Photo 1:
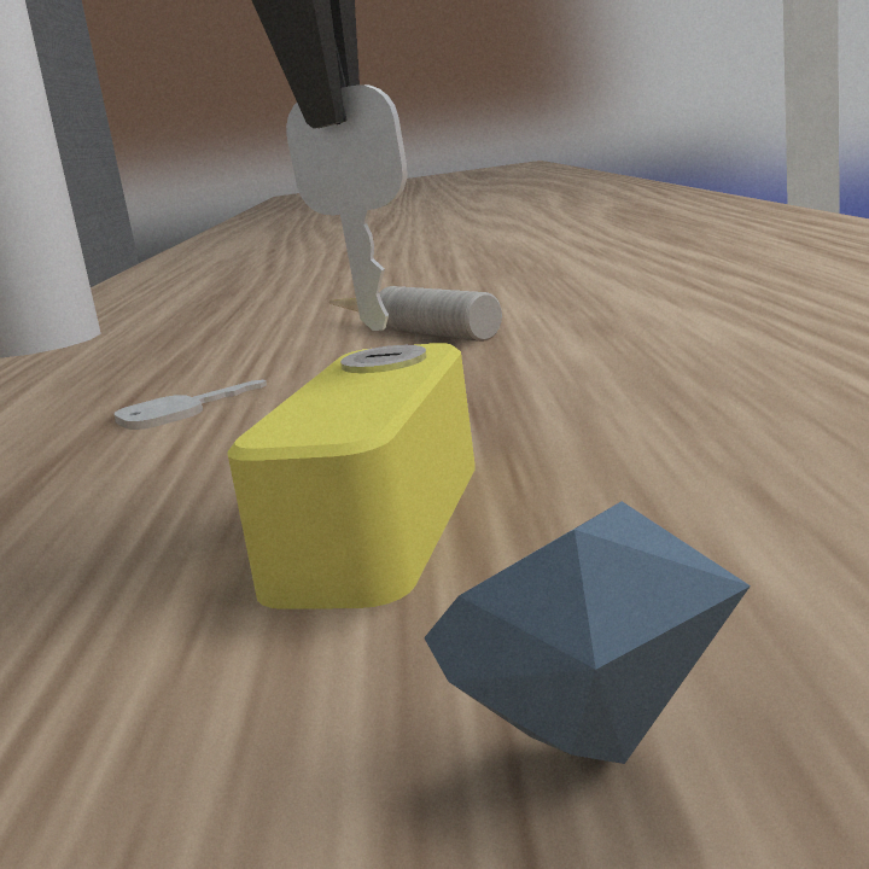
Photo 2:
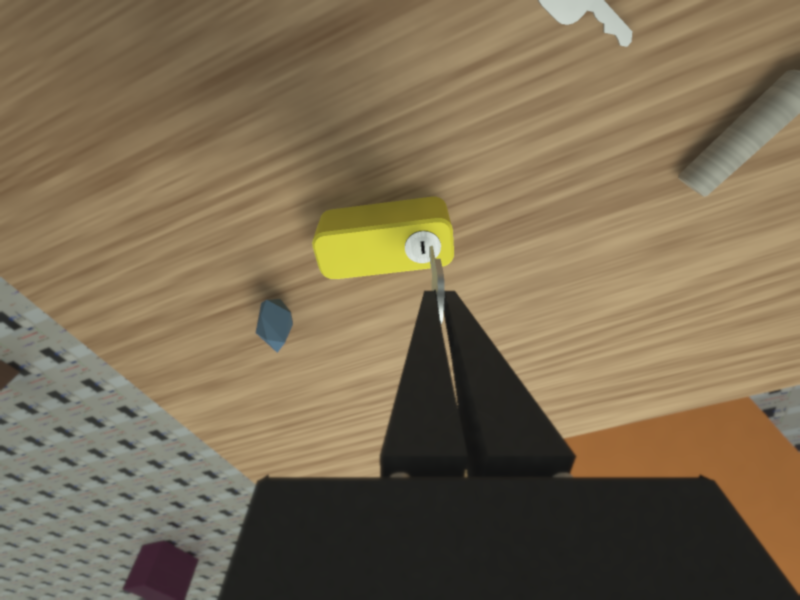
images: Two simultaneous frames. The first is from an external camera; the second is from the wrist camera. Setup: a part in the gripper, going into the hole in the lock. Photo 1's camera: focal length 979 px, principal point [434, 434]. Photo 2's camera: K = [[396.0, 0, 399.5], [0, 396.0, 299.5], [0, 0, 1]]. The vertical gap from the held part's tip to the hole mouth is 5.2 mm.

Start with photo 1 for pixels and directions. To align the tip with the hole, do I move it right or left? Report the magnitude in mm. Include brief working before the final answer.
Tip at [379, 329], hole at [383, 355]
Gap along the axis ≈ 5.2 mm
Pushed straight in, it lands at [382, 351]
Its miss has a component of 0.0 px left
Scale that way ≈ 4.35 px/mm
Offset = 0.0 / 4.35 = 0.0 mm
Answer: 0.0 mm
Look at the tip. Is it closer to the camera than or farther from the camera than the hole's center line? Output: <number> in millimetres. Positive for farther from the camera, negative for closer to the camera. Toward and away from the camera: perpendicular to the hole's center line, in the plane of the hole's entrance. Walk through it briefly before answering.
Photo 1: tip at [379, 329], hole at [383, 355]
Photo 2: tip at [430, 249], hole at [422, 247]
Let g be the gap along the axis, d the offset away from photo 1's camera, and s the offset to the right in photo 1
s ≈ 0.0 mm
In photo 1 it looks 6.0 mm out along the axis: 0.98 g + 0.21 d = 6.0
In photo 2 it looks 3.9 mm across the axis (right is positive): 0.96 d + 0.29 s = 3.9
Solving: g = 5.3 mm, d = 4.1 mm
Answer: 4.1
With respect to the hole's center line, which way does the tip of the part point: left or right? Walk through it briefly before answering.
Tip at [379, 329]
30 mm back along its center line: [354, 197]
If it were straight, that would be at [359, 197]
The difference has a component of 4.8 px left
At about 4.52 px/mm, that's 4.8 / 4.52 = 1.1 mm
Its tail end leans asin(1.1 / 30) = 2° that way, so its tip points right
Answer: right
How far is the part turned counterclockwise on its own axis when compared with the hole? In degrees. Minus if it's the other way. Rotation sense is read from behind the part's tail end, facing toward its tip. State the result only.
-7
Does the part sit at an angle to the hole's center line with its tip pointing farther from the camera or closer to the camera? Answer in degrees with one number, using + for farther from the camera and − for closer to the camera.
-1
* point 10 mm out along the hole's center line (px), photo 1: [376, 312]
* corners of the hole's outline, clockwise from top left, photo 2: [420, 241], [424, 240], [425, 253], [421, 254]
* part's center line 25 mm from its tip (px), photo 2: [434, 273]
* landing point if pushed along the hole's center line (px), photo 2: [429, 244]
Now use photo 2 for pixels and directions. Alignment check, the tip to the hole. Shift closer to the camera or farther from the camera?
farther
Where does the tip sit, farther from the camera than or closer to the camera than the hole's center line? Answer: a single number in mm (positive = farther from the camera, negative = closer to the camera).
-1.1
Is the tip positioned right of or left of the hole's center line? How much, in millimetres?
4.0 mm right
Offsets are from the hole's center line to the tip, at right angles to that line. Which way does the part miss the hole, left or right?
right
